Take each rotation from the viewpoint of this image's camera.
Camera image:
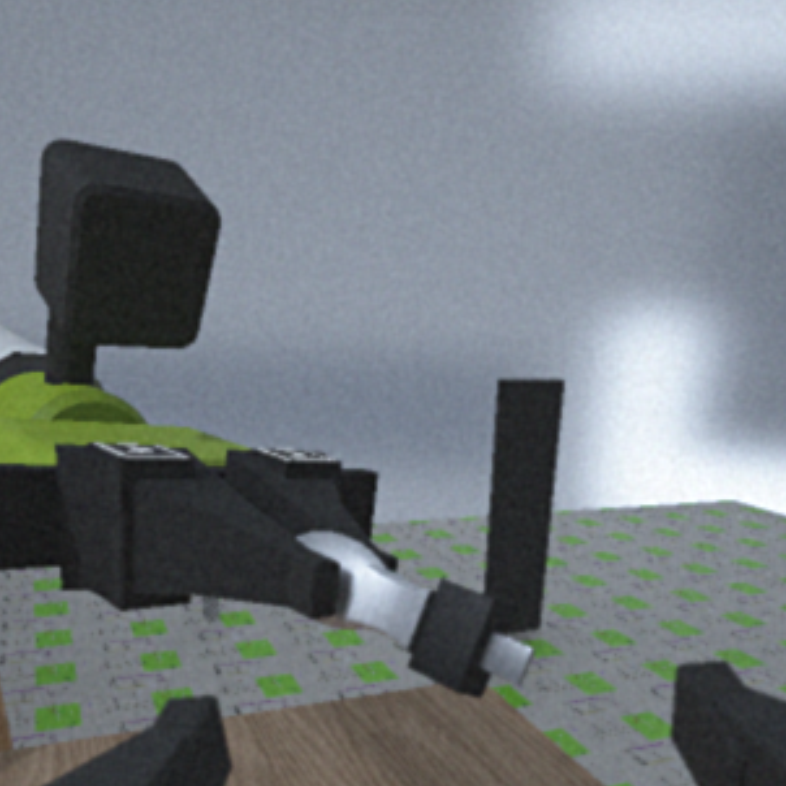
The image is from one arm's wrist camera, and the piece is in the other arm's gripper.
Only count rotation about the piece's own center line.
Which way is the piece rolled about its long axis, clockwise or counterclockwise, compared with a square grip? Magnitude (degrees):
clockwise, 19.4°
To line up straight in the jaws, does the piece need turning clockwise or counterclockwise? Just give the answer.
counterclockwise
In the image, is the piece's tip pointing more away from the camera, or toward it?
toward
